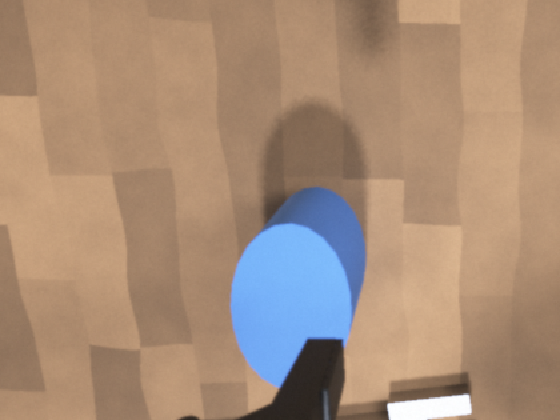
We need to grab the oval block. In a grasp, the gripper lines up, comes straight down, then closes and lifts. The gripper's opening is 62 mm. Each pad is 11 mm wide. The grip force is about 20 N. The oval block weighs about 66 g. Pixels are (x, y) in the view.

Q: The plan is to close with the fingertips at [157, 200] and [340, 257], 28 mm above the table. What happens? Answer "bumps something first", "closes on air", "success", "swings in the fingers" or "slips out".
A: bumps something first
